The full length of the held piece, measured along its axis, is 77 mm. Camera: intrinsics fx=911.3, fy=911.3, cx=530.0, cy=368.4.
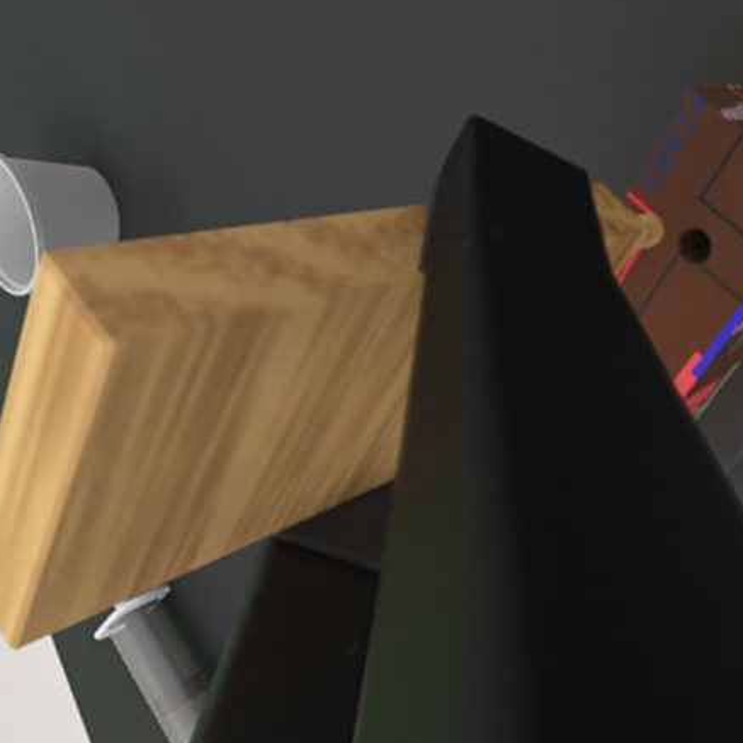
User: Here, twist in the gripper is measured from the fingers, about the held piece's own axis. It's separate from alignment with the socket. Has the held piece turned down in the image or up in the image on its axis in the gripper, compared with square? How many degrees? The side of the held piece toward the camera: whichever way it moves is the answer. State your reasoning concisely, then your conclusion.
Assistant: Across its tip, its midline runs from (591, 287) to (611, 307)
Square in the fingers, that would run from (591, 288) to (611, 307)
So it's rolled about 0°
Answer: 0°
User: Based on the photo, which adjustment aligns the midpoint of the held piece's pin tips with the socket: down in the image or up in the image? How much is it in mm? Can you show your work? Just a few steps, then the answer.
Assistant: Tip at (601, 297), socket at (650, 310)
Gap along the axis ≈ 11.8 mm
Pushed straight in, it lands at (645, 280)
Its miss has a component of 29.9 px up in the image
Scale that way ≈ 6.87 px/mm
Offset = 29.9 / 6.87 = 4.4 mm
Answer: 4.4 mm down
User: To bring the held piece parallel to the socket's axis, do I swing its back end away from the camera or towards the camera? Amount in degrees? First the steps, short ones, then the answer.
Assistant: If it were straight, the held piece would be seen about 35° from end-on
It's seen about 33° from end-on
Its back end leans 35 - 33 = 2° towards the camera, so its tip points away from the camera
Answer: 2° away
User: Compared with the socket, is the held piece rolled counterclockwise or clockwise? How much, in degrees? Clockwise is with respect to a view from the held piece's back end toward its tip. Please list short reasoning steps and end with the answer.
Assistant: Across its tip, its midline runs from (591, 287) to (611, 307)
Matched to the socket, that would run from (591, 288) to (612, 307)
So it's rolled about 2° clockwise
Answer: 2° clockwise
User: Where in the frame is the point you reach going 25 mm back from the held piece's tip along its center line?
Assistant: (487, 333)
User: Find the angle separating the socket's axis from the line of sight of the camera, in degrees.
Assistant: 33
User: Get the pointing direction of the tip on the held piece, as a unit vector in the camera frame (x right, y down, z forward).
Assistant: [0.58, -0.22, 0.78]
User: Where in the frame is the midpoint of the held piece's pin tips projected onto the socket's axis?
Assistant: (607, 330)
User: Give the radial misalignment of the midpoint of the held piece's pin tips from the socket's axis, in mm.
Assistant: 4.5
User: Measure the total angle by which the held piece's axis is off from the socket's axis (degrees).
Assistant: 3
